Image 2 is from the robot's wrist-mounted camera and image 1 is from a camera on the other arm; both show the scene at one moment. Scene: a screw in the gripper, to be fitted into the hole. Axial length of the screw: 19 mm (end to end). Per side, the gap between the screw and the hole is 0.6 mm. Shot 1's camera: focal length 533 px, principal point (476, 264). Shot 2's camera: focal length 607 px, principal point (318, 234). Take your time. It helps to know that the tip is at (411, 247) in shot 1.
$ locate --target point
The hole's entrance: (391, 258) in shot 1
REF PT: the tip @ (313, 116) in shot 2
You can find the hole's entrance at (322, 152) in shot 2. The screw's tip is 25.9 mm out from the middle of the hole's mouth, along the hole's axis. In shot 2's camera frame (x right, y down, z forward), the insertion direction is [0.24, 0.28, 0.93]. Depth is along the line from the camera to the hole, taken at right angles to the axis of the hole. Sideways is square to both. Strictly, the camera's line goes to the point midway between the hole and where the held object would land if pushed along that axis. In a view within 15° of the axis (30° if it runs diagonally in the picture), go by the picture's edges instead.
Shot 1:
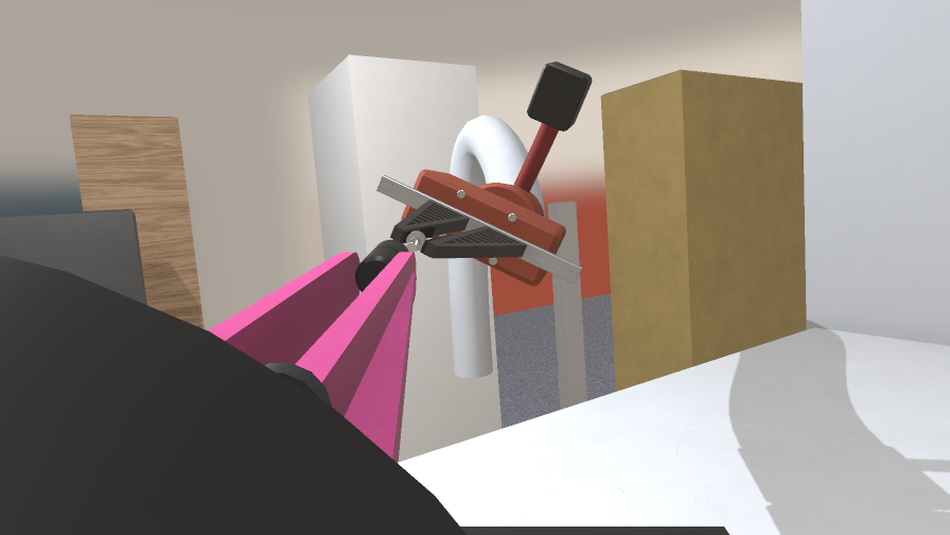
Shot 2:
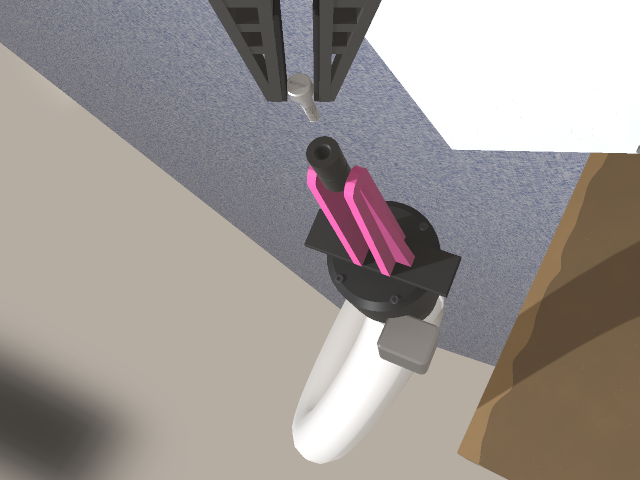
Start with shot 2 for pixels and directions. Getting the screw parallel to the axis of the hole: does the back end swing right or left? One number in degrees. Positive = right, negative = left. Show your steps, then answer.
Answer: Tip at (313, 116)
10 mm back along its center line: (306, 100)
If it were straight, that would be at (305, 101)
The difference has a component of 0.8 px right
At about 3.38 px/mm, that's 0.8 / 3.38 = 0.2 mm
Its back end leans asin(0.2 / 10) = 1° that way, so its tip points left
So: -1
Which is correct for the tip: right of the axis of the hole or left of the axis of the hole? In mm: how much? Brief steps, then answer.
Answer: Tip at (313, 116), hole at (322, 152)
Gap along the axis ≈ 25.9 mm
Pushed straight in, it lands at (332, 150)
Its miss has a component of 9.2 px right
Scale that way ≈ 2.84 px/mm
Offset = 9.2 / 2.84 = 3.2 mm
So: Right, 3.2 mm
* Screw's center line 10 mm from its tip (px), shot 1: (414, 243)
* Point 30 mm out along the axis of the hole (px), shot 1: (403, 241)
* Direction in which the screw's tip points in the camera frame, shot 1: [0.00, 0.19, -0.98]
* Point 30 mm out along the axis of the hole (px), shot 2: (299, 112)
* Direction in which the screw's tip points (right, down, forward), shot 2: [0.23, 0.30, 0.93]
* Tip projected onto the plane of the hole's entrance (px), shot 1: (401, 263)
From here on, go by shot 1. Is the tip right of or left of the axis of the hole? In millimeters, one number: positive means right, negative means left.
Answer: 3.1
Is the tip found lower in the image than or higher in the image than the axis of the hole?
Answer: Lower
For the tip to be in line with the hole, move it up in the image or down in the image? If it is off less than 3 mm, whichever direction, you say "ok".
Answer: ok
